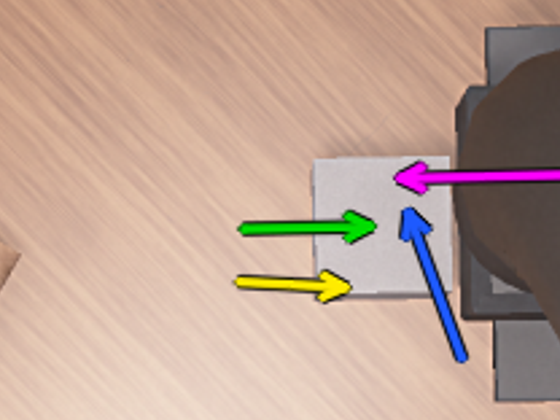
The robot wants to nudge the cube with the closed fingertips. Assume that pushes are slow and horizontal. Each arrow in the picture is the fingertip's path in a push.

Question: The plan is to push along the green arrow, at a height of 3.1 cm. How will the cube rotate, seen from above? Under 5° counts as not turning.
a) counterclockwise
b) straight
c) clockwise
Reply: b

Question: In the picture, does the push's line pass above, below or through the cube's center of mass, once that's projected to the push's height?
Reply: Through it

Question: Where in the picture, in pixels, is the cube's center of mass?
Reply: [380, 230]

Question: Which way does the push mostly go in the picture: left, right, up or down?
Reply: right

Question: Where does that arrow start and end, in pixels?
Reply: From [243, 229] to [369, 226]
